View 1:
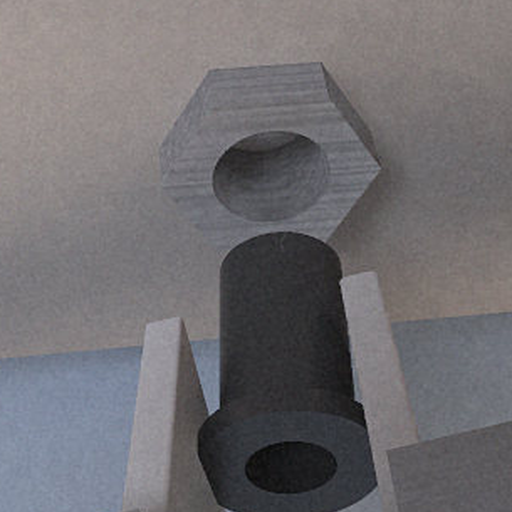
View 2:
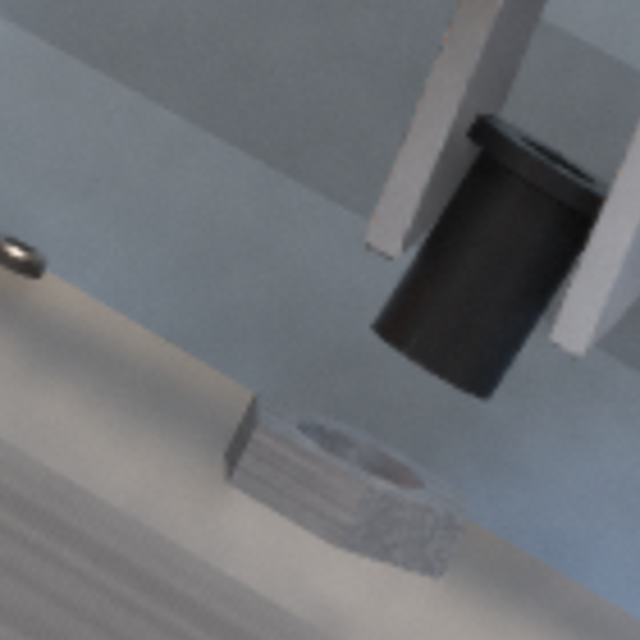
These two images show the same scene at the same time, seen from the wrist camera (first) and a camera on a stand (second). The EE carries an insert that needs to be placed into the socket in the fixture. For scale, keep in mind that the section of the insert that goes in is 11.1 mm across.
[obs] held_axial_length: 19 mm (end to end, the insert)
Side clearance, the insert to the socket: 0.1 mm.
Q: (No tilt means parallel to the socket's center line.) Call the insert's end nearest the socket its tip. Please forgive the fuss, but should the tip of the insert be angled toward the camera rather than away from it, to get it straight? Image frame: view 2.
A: No
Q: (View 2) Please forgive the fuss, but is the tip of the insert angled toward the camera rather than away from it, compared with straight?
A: Yes
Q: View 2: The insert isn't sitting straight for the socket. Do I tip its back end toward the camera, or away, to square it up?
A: Toward
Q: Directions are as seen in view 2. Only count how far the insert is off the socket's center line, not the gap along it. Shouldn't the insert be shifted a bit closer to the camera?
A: Yes
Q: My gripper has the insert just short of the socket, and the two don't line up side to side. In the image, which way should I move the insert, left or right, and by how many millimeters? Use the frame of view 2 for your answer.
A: Left, 1.6 mm
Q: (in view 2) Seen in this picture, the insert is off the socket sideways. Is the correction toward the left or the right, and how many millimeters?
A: Toward the left, 1.6 mm
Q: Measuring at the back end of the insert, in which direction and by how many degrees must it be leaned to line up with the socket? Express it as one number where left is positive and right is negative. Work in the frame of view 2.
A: +6°
